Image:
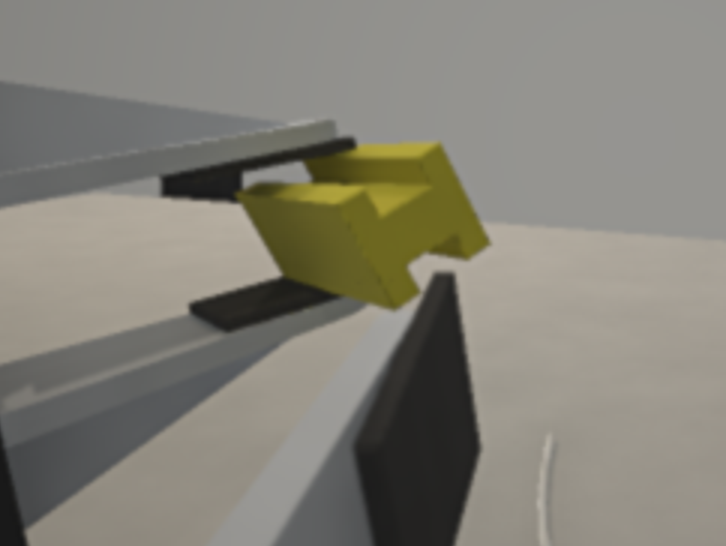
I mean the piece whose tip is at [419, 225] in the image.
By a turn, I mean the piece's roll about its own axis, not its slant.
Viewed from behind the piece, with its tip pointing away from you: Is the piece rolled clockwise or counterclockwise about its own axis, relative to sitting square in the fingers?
Clockwise

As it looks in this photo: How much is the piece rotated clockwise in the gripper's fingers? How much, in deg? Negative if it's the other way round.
-17
